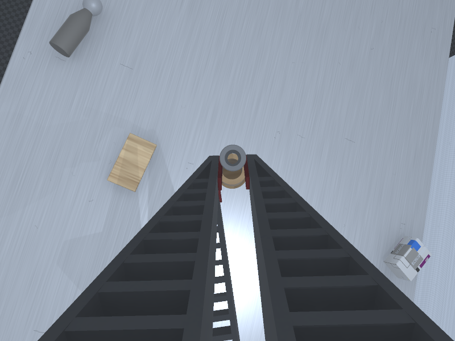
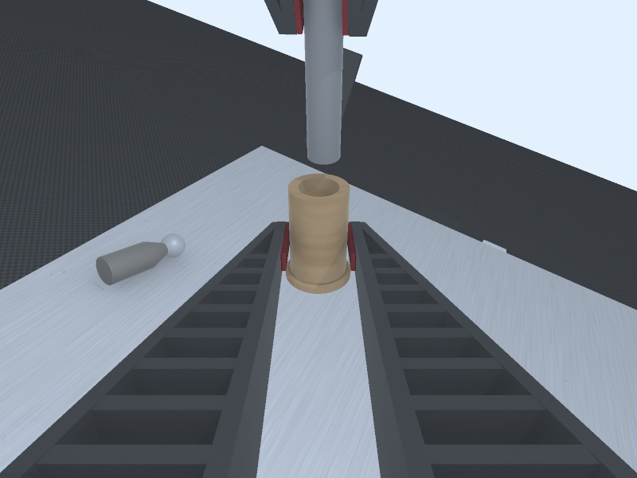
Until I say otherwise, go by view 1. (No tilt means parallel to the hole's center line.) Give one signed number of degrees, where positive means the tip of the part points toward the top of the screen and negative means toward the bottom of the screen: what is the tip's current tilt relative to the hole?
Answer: 6.6
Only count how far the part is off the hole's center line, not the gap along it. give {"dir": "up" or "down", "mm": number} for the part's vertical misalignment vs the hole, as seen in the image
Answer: {"dir": "up", "mm": 5}
